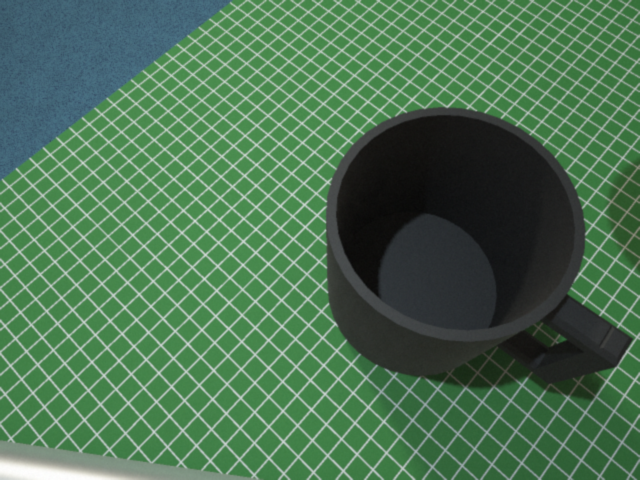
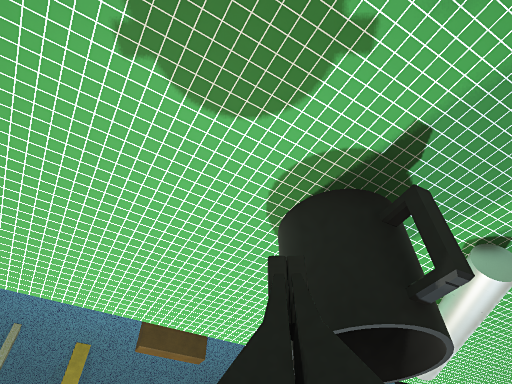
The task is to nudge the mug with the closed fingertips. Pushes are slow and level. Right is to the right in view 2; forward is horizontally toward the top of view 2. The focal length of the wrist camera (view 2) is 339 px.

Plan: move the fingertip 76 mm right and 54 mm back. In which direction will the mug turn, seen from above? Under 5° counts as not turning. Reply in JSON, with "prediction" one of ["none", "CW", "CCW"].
{"prediction": "CW"}
